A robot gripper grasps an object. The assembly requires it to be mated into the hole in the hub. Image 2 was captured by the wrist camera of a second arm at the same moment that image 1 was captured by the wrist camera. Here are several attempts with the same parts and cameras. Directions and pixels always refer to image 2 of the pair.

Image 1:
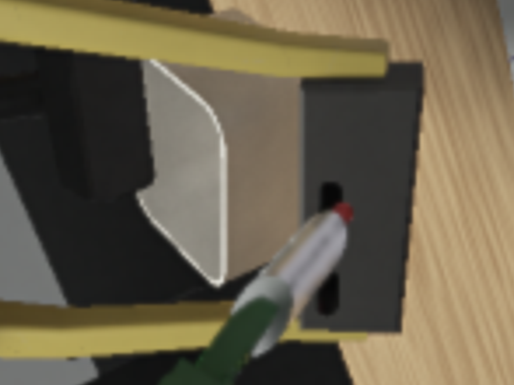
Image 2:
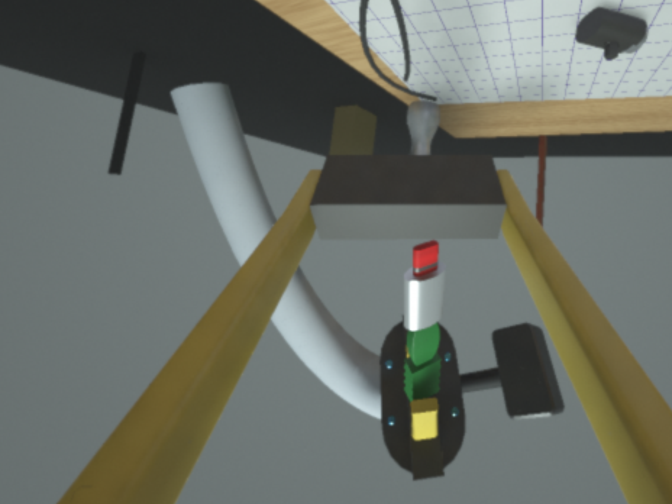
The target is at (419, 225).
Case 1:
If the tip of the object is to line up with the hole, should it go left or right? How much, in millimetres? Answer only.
left, 2 mm
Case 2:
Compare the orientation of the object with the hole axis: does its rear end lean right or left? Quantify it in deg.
left, 0.1°
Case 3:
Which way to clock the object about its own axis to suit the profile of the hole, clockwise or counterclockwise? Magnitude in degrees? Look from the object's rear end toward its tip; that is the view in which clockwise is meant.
counterclockwise, 27.9°
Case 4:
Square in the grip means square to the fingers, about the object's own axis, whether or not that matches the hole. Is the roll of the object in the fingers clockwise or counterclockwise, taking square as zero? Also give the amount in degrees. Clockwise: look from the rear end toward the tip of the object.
clockwise, 21.5°
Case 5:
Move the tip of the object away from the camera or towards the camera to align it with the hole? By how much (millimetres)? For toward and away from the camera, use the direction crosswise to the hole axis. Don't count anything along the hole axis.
towards, 2 mm
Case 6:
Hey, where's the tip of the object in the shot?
(426, 245)
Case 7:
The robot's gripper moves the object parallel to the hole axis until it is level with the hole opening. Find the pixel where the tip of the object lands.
(426, 220)

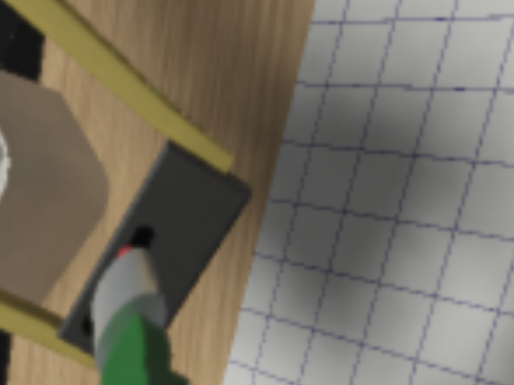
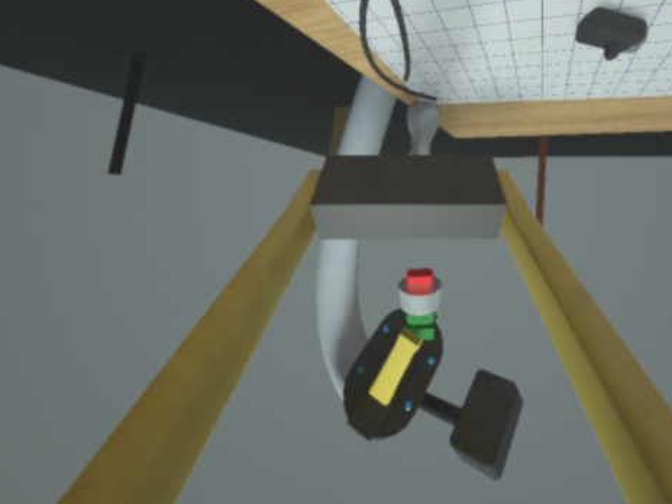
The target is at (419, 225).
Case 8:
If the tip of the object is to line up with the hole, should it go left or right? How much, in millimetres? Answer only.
0 mm
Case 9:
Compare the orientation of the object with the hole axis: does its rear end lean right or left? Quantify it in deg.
right, 0.6°
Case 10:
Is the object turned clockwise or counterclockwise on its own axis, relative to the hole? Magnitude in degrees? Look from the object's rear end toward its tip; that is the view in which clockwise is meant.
clockwise, 1.2°
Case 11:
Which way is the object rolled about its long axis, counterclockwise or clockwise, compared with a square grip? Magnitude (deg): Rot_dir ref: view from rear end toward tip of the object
clockwise, 32.2°
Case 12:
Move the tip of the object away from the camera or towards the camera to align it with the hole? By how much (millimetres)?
away, 2 mm
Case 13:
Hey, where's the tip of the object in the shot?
(419, 272)
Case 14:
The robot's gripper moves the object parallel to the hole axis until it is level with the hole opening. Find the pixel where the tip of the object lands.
(420, 229)

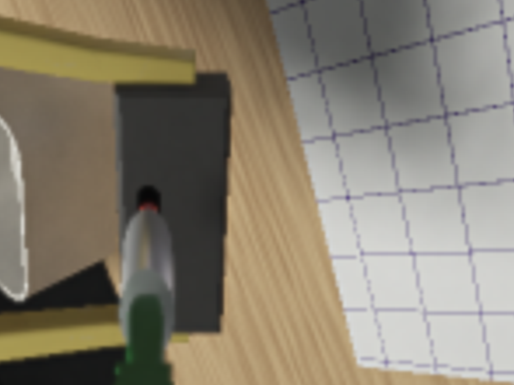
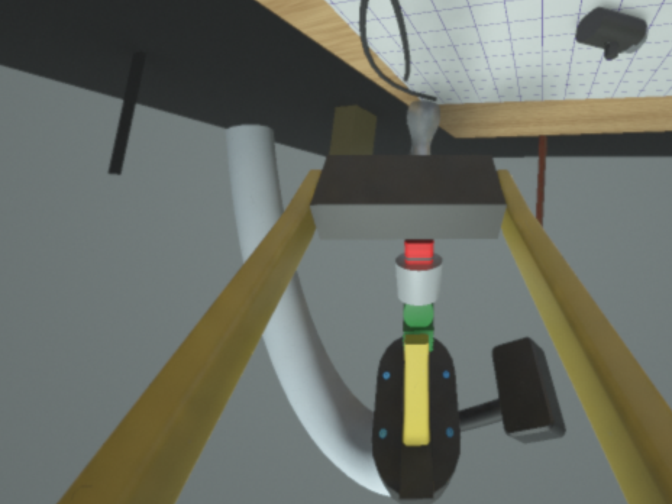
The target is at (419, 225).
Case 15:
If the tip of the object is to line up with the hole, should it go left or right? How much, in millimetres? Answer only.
0 mm
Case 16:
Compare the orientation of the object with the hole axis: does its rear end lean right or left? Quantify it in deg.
0.0°
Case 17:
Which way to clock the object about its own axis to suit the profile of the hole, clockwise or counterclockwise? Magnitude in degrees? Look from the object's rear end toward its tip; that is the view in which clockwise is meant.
0.0°
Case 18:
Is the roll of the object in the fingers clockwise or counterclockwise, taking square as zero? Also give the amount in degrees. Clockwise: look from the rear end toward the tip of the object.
0.0°
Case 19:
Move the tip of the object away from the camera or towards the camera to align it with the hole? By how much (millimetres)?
0 mm
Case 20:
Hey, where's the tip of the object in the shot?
(419, 240)
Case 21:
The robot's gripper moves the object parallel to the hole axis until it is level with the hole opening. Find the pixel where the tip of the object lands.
(419, 225)

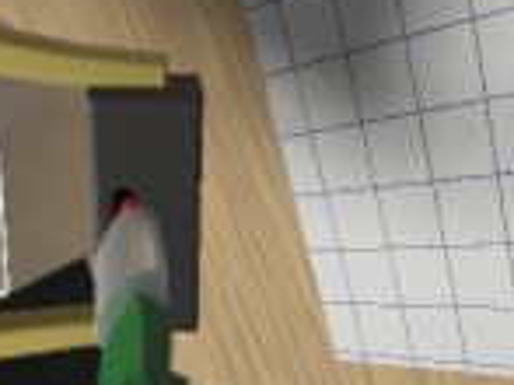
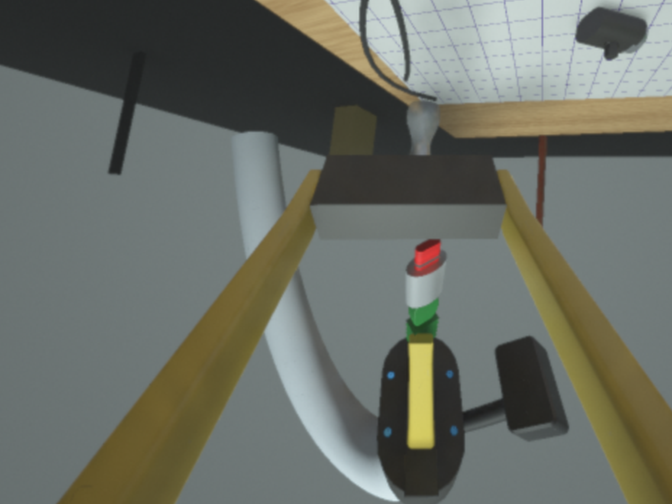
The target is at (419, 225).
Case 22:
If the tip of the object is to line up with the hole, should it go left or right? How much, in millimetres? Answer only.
left, 3 mm
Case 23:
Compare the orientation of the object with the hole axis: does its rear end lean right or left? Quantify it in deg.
left, 1.1°
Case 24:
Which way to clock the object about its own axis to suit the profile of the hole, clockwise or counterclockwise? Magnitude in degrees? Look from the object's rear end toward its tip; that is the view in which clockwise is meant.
counterclockwise, 31.6°
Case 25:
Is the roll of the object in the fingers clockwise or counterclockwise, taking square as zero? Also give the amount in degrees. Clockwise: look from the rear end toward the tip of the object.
clockwise, 31.7°
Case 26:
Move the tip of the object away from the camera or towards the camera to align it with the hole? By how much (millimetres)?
0 mm
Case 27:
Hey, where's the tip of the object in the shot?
(428, 244)
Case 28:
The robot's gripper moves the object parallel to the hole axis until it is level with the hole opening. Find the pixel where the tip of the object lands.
(428, 224)

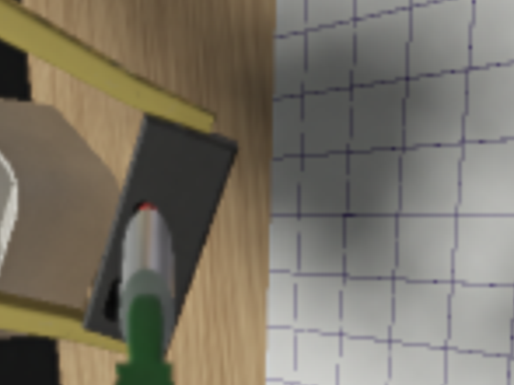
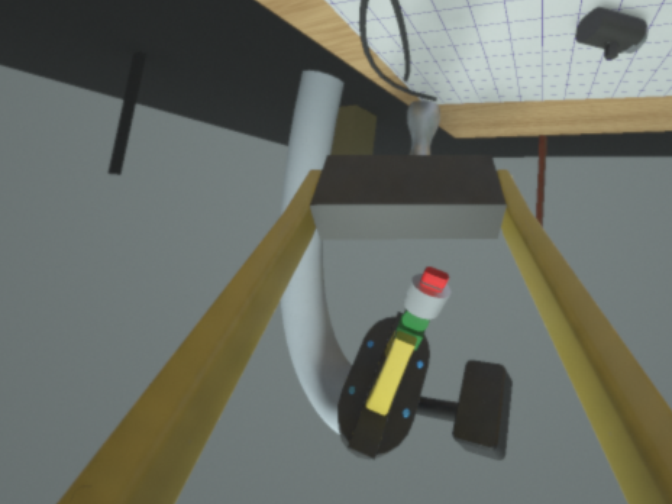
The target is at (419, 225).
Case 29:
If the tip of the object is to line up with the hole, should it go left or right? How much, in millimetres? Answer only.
left, 7 mm
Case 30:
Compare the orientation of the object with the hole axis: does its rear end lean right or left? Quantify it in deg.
left, 10.0°
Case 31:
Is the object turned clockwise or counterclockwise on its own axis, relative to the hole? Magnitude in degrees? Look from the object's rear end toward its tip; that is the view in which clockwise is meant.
counterclockwise, 17.9°
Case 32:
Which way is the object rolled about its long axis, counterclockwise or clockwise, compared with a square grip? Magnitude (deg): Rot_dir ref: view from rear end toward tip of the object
0.0°
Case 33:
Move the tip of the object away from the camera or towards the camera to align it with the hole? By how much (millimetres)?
towards, 3 mm
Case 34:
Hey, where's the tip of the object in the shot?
(437, 273)
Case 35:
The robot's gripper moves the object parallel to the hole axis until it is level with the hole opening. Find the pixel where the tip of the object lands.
(441, 220)
